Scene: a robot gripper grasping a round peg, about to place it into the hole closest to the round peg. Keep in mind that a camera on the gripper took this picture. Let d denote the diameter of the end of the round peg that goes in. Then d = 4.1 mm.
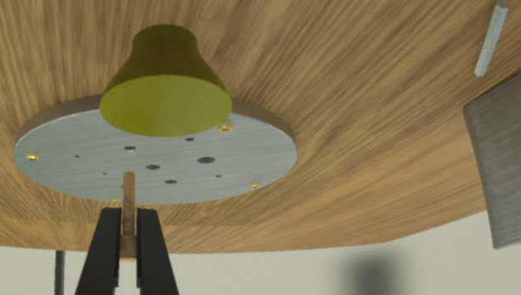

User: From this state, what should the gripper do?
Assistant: It's lined up and straight, so slide it straight in.
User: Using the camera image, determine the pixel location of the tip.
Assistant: [129, 173]
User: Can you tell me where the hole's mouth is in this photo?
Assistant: [129, 148]
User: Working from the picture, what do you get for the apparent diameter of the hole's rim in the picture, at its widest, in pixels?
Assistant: 12 px
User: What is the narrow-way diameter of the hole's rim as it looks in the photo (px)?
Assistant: 5 px
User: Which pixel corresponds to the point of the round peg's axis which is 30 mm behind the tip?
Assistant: [128, 260]
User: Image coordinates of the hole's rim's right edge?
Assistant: [136, 148]
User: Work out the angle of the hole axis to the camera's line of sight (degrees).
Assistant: 68°
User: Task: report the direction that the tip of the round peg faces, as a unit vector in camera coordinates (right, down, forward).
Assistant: [-0.01, -0.92, 0.39]
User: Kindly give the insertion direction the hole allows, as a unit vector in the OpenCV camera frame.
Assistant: [-0.01, -0.92, 0.39]
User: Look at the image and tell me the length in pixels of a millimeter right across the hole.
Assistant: 2.8
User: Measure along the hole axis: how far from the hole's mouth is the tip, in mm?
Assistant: 9.2 mm
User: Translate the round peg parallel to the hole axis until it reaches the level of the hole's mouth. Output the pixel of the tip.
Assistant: [130, 148]
